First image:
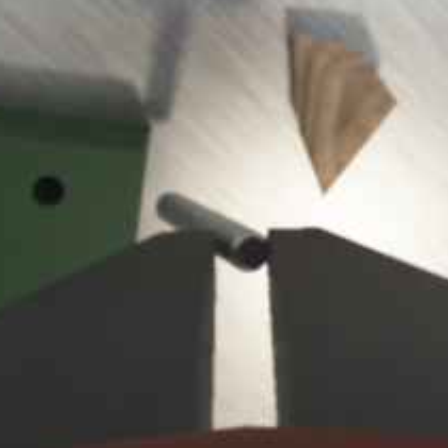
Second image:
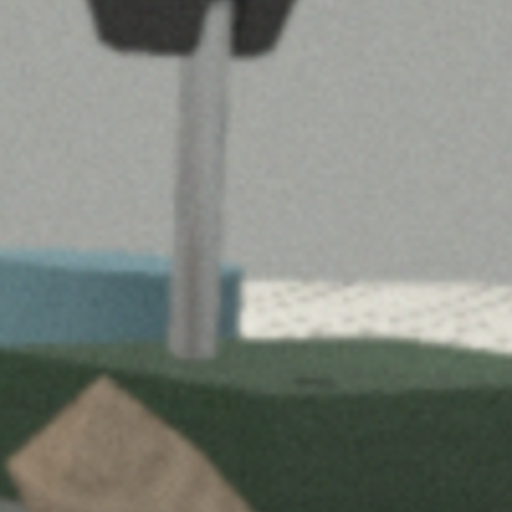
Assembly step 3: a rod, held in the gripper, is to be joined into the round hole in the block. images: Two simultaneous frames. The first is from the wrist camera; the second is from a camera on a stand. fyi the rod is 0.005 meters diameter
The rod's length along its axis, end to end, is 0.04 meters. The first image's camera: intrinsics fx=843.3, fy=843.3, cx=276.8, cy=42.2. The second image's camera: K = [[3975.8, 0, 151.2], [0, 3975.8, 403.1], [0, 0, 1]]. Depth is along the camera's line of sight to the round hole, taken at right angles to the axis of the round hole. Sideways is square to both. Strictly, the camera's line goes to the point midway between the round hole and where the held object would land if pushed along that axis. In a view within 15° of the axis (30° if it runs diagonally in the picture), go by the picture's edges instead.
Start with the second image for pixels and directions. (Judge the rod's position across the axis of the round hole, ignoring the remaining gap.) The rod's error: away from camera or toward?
Toward the camera.
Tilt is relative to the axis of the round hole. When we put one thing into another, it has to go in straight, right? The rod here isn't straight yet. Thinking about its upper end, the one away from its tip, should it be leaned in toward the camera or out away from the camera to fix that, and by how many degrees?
Out away from the camera, 22 degrees.
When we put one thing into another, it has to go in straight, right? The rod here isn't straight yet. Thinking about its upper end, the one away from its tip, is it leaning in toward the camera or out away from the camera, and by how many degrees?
In toward the camera, 22 degrees.
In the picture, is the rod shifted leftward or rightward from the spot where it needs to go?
It's shifted leftward.
